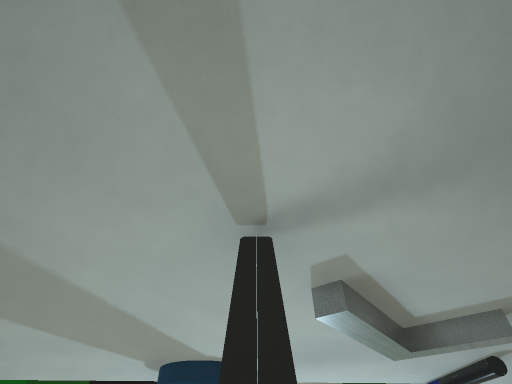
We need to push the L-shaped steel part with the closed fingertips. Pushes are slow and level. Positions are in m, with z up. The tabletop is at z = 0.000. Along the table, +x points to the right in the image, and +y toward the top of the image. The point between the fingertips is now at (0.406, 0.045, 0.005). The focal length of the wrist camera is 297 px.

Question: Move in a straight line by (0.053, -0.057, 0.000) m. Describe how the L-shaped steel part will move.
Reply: It slides along with almost no turn.

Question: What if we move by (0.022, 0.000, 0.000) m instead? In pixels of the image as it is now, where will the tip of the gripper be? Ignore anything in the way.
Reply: (312, 241)

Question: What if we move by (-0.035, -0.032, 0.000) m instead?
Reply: (182, 278)

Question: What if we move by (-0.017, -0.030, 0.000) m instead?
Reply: (218, 276)

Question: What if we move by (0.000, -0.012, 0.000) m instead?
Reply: (256, 256)

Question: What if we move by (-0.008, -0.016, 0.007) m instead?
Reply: (236, 278)
